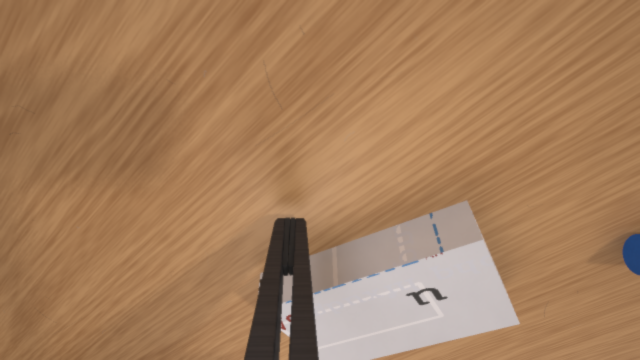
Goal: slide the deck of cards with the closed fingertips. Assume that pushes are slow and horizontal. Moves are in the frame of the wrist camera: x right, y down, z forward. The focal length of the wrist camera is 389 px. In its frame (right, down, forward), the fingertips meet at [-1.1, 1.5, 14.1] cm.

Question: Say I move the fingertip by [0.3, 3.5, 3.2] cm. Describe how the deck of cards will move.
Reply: It slides, and turns counterclockwise by about 25° (seen from above).
